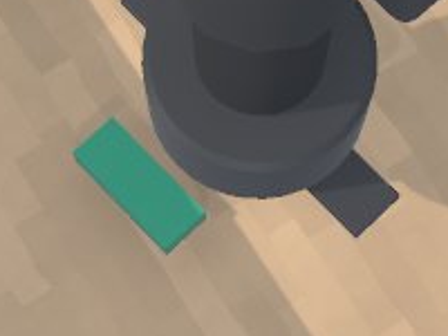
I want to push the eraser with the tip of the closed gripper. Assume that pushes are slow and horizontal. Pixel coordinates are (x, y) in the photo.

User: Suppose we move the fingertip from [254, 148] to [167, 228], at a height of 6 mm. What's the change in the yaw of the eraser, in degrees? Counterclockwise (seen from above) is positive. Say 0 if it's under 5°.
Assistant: -36
